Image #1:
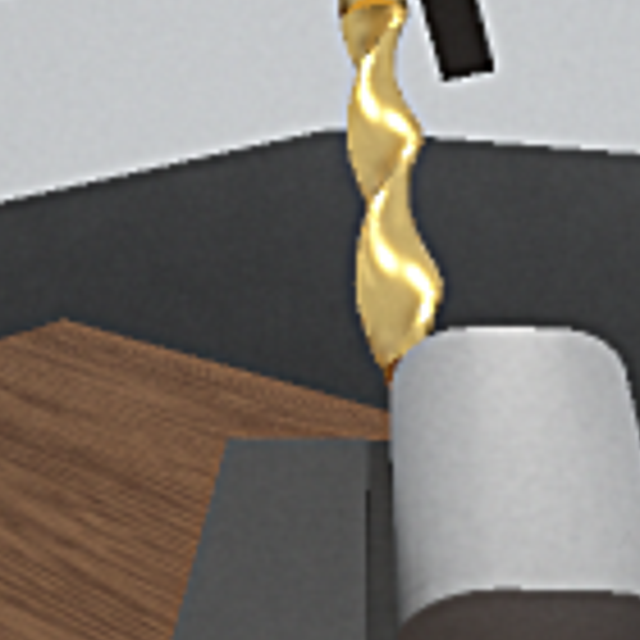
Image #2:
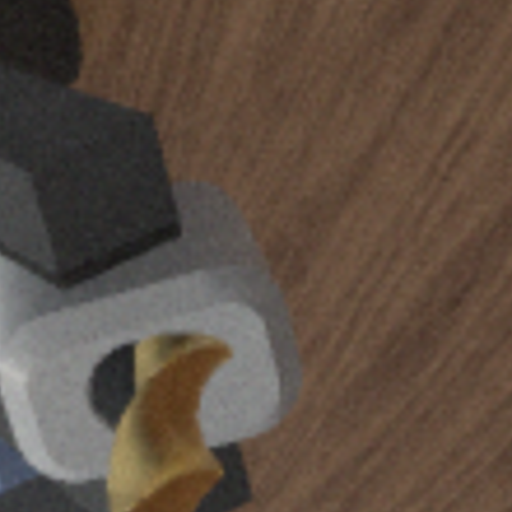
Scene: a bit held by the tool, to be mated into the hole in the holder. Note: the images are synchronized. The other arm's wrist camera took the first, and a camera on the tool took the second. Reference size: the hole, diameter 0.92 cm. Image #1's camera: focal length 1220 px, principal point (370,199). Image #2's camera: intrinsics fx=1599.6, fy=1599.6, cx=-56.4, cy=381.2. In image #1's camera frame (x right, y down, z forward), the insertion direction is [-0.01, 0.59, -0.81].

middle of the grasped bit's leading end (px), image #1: (407,382)
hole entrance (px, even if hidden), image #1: (494,421)
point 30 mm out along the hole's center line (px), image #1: (472,202)
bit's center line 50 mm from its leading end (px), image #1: (375,25)
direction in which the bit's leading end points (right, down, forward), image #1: [0.06, 0.73, -0.68]
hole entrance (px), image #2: (141,388)
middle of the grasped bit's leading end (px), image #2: (183,352)
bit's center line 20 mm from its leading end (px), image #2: (165,468)
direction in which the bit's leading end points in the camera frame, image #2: [0.20, -0.43, 0.88]
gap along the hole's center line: 9 mm
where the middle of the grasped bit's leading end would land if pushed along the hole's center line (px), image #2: (169,310)
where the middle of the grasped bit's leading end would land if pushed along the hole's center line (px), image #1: (409,456)
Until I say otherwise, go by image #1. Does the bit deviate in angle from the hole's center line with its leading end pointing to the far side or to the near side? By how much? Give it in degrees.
far side, 11°
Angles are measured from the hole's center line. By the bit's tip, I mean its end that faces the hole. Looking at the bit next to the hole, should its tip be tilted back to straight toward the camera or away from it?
Its tip should be tilted back toward the camera.
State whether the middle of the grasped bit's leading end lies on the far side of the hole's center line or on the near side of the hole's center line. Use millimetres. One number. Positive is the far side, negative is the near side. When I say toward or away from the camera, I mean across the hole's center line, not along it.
4
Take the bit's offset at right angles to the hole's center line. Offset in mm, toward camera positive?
-4 mm
